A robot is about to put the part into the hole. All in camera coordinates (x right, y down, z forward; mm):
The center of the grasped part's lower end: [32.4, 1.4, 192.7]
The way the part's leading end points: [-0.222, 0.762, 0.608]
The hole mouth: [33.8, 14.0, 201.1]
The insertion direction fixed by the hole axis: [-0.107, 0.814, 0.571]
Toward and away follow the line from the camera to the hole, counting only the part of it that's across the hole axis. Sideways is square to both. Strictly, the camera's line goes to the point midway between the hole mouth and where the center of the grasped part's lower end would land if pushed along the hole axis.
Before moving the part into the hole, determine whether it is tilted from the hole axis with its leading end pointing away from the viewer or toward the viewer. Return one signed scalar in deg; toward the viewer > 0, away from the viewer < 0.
-1
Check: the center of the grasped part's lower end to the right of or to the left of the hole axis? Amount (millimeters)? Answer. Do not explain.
left, 3.1 mm
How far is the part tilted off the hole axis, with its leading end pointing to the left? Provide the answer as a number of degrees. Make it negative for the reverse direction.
7
